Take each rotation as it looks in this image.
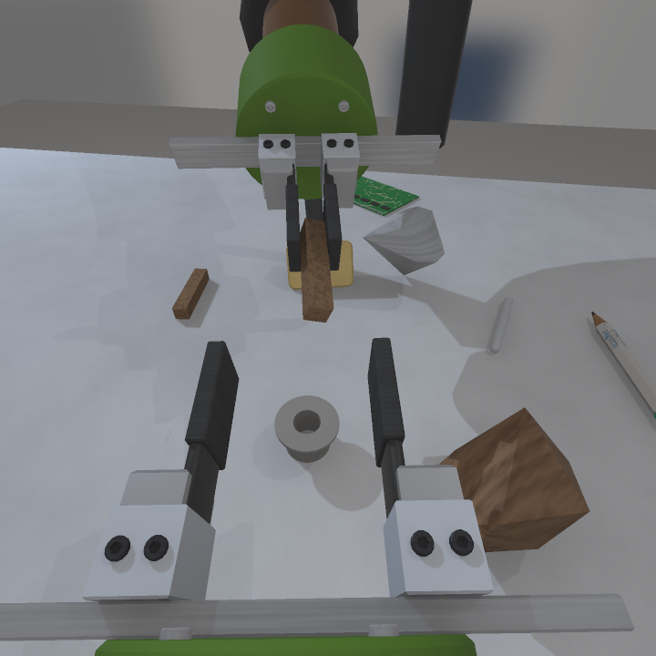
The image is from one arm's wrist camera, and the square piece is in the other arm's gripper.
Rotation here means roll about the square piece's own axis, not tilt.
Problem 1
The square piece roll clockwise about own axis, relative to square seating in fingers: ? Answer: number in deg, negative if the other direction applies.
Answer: 17
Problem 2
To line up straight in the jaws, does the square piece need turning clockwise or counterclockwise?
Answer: Counterclockwise
